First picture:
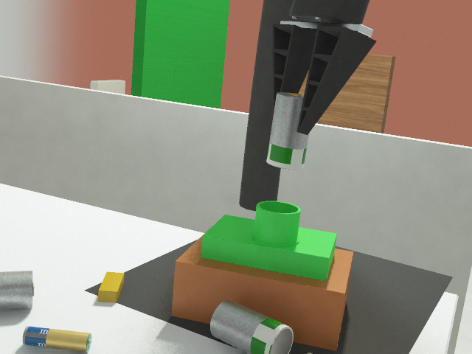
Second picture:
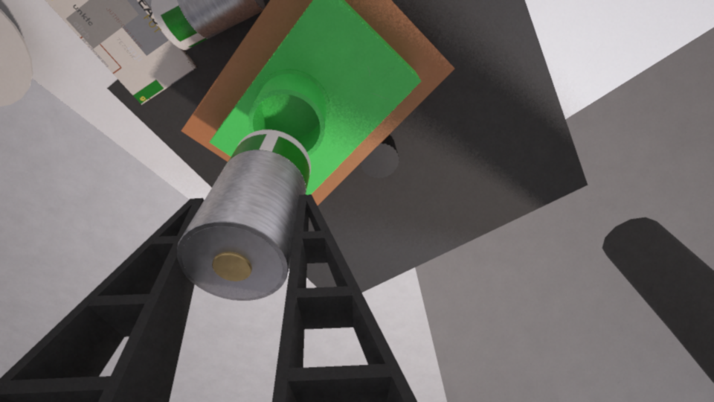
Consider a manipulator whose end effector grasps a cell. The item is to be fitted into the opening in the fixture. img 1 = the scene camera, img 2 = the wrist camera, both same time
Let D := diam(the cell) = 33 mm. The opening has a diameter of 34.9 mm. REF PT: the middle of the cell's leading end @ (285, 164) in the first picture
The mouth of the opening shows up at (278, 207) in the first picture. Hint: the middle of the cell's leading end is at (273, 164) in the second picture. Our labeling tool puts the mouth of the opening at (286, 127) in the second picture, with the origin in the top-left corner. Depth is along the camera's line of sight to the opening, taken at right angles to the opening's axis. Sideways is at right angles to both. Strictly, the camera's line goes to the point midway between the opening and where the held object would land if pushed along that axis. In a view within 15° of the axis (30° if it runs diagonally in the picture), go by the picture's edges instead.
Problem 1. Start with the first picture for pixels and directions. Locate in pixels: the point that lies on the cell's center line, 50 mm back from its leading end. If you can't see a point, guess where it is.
(293, 108)

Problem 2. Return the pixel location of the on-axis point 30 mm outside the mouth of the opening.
(282, 174)

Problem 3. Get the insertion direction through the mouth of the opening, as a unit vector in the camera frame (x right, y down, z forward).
[-0.10, 0.97, 0.23]

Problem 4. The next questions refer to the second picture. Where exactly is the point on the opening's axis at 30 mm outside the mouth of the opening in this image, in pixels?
(278, 153)

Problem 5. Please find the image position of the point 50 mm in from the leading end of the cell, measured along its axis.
(242, 240)

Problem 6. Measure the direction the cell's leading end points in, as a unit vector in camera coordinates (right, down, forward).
[0.01, -0.57, 0.82]

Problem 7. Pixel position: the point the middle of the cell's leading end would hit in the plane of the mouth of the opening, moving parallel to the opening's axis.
(284, 128)

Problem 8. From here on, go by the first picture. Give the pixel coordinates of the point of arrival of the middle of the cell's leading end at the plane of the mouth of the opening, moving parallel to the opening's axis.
(280, 207)

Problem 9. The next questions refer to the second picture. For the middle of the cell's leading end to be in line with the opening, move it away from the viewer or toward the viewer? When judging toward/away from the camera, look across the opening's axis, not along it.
toward

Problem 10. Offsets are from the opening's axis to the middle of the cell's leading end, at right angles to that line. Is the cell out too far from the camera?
Yes

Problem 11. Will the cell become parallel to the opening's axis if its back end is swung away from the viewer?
no

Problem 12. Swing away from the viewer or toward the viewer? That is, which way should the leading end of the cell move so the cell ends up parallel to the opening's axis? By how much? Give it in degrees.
away, 2 degrees

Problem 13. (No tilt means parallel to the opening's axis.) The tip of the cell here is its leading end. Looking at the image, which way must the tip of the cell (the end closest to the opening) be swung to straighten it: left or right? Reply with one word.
left

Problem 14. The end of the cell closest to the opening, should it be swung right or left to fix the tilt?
It should be swung left.
